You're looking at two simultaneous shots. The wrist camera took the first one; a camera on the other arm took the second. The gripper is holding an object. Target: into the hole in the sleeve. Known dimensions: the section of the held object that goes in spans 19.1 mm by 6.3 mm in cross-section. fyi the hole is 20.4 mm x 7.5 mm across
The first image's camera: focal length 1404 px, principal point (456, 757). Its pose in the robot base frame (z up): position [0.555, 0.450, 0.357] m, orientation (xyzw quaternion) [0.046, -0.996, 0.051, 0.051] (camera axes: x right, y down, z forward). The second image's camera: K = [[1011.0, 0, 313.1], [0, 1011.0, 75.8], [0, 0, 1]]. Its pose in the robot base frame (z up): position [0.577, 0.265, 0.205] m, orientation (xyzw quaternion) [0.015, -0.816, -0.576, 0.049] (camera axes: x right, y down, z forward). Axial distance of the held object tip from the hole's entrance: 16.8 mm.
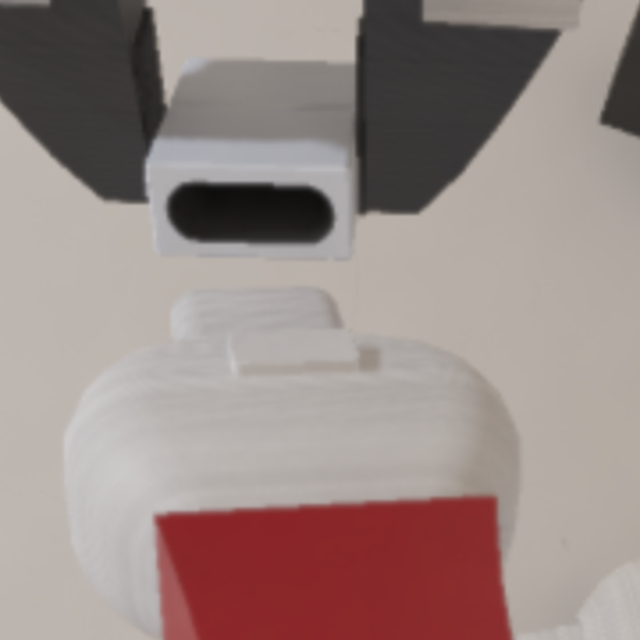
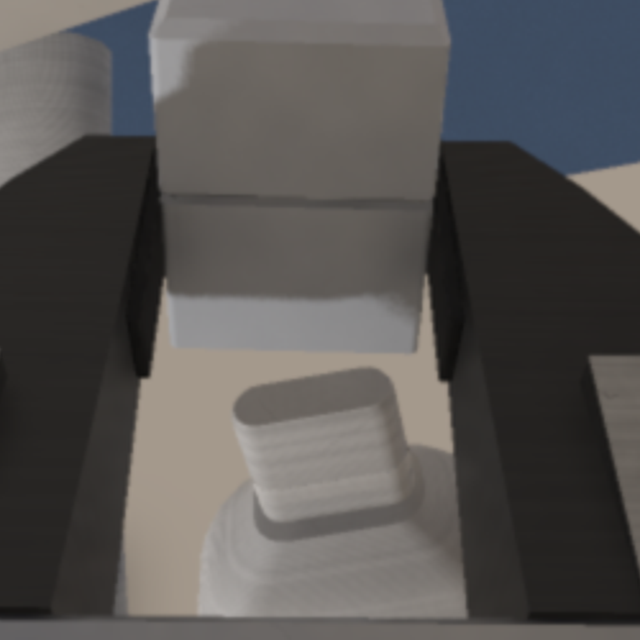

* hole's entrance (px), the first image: (250, 213)
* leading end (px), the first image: (255, 312)
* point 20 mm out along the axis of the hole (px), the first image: (232, 292)
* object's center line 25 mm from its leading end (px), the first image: (283, 430)
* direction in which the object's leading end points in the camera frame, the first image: [-0.22, -0.69, 0.69]
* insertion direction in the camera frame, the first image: [0.00, -0.71, 0.71]
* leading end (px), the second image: (310, 396)
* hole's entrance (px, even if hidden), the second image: (295, 312)
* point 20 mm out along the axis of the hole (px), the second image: (292, 442)
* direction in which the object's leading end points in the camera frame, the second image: [-0.19, -0.84, -0.50]
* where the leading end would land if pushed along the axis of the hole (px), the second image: (314, 285)
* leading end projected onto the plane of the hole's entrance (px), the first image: (268, 245)
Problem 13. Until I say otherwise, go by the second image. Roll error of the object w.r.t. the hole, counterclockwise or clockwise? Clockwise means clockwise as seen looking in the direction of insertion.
clockwise
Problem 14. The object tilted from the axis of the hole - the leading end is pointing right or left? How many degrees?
12° left
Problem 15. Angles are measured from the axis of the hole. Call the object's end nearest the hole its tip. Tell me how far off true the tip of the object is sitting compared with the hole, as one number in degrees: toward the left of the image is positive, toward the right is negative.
12°
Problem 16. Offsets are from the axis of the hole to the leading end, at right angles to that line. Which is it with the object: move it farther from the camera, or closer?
Move it closer to the camera, 4 mm.
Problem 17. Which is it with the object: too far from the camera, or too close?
Too far from the camera, 4 mm.
